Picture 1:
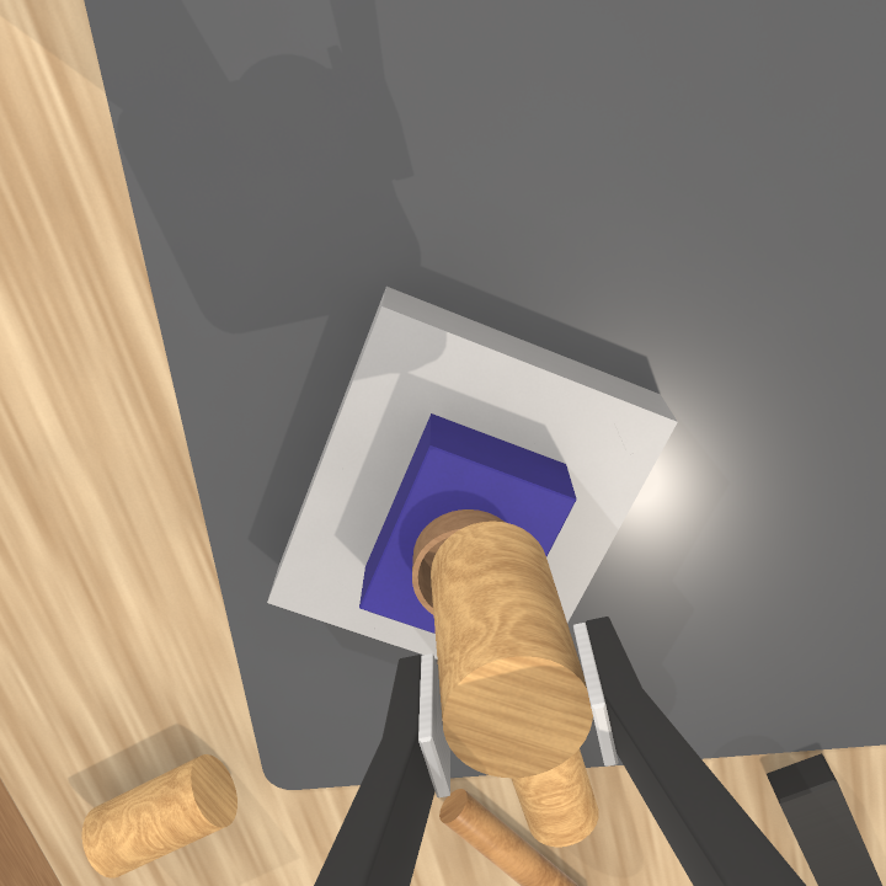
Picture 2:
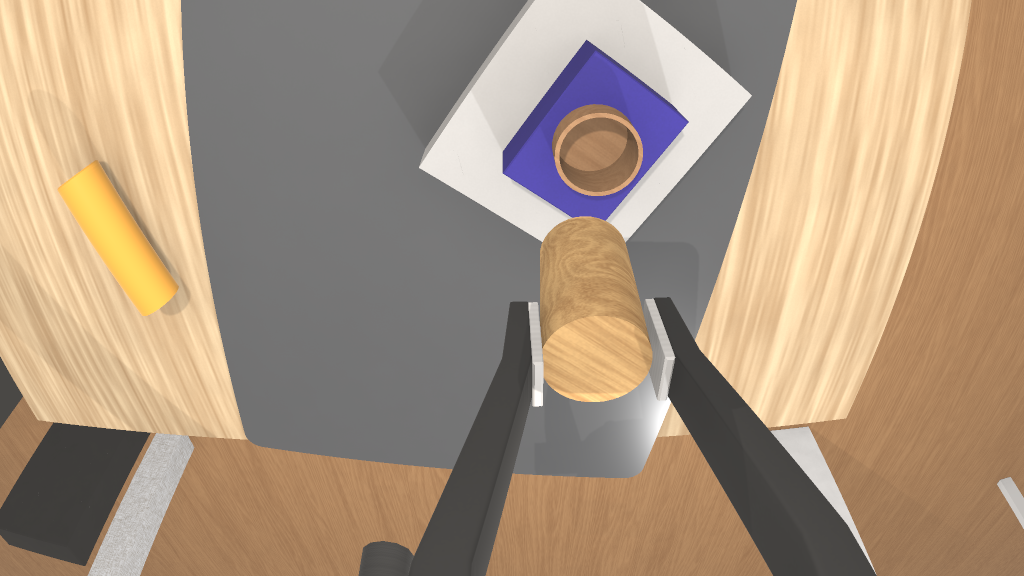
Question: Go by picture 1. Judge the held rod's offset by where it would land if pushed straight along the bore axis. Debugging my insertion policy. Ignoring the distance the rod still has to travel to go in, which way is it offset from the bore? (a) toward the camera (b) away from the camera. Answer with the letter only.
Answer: a
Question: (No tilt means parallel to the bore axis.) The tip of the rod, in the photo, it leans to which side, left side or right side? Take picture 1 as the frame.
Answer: left
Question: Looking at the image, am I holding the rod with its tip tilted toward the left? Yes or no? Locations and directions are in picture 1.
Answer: Yes
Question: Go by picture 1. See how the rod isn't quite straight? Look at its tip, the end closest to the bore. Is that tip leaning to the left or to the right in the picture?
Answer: Left
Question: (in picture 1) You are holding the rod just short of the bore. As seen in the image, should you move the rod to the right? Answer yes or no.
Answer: No
